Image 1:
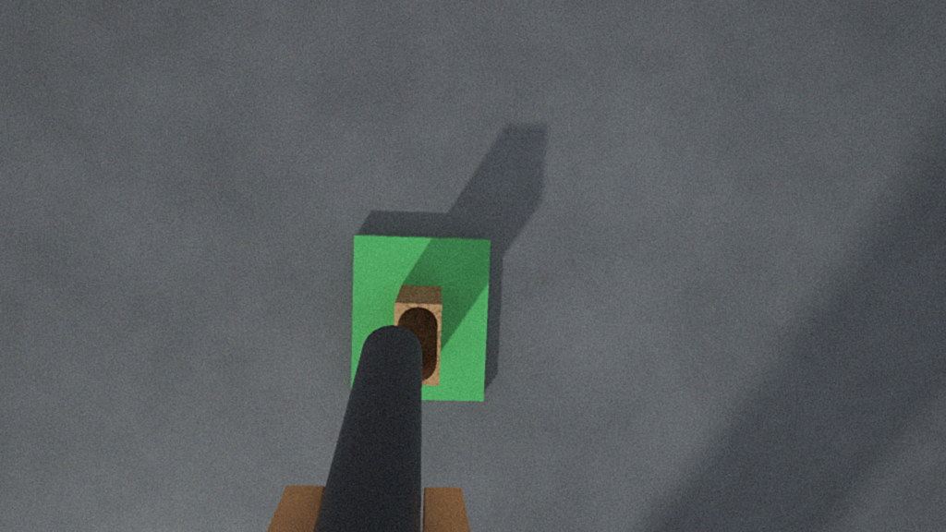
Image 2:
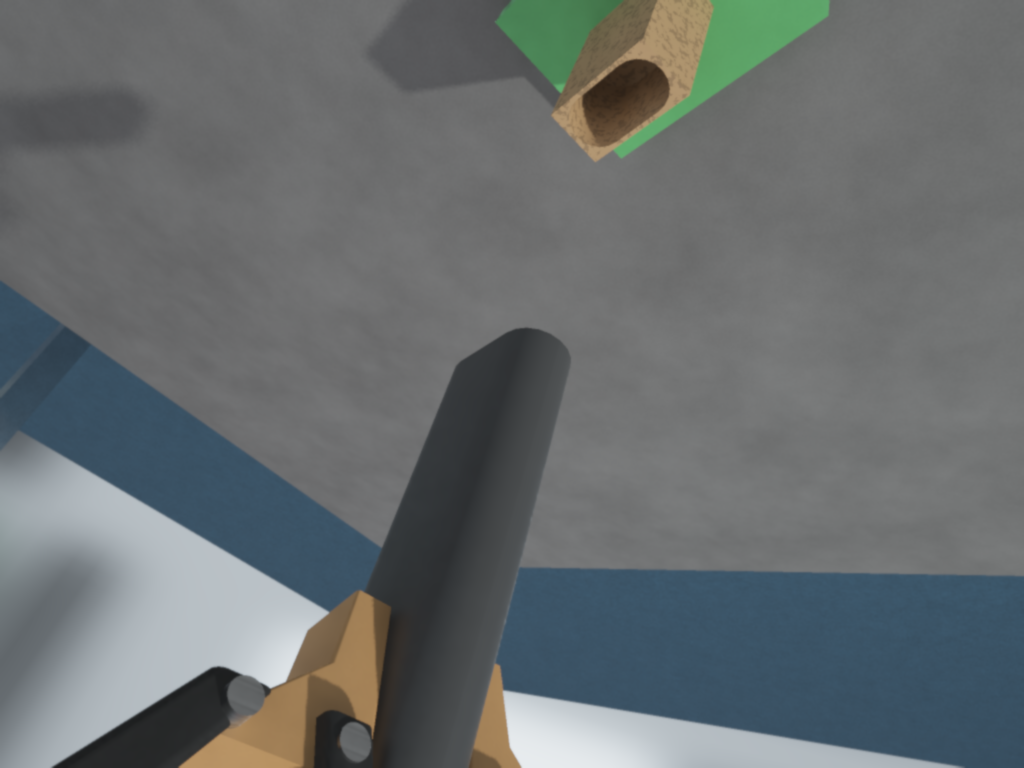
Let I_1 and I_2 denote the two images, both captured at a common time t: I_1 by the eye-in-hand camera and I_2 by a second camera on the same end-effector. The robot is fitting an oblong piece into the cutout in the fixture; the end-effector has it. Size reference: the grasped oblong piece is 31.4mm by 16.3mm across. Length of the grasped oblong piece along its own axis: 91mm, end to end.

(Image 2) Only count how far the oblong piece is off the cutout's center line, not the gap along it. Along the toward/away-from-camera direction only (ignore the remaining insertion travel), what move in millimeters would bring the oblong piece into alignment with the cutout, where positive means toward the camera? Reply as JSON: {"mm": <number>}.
{"mm": 13}
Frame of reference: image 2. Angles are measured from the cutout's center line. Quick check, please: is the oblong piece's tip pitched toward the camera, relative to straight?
No
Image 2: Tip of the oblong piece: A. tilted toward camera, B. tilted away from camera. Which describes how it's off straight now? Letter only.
B
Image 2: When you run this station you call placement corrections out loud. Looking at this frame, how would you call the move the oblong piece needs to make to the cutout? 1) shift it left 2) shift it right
2
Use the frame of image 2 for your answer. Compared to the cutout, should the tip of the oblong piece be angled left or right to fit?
Right.
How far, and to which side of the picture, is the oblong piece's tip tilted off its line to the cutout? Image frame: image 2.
2° to the left
